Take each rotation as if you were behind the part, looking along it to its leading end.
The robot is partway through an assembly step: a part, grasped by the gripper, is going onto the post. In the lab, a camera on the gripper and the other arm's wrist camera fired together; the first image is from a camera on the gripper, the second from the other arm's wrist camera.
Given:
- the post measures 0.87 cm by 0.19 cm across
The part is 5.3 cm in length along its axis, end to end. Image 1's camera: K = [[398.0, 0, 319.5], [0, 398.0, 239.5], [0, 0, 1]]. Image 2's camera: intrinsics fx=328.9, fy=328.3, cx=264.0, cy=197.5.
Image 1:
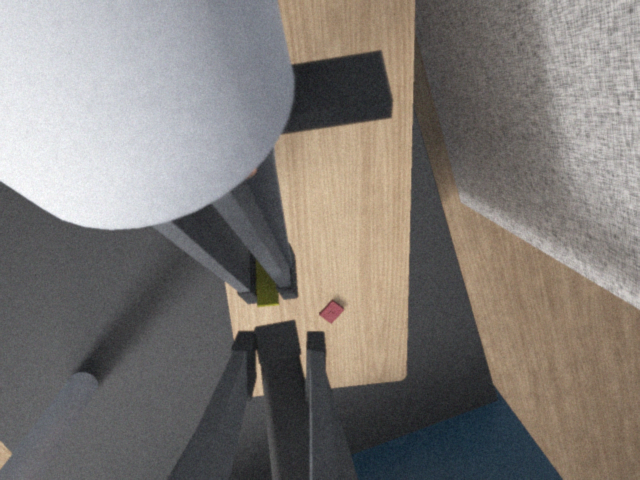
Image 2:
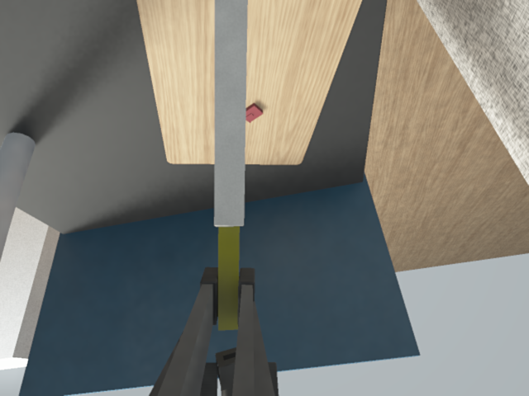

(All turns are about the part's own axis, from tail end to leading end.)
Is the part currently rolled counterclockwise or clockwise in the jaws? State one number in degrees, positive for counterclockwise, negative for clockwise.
-9
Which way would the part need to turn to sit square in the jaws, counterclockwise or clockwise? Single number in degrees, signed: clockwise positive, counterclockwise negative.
-9
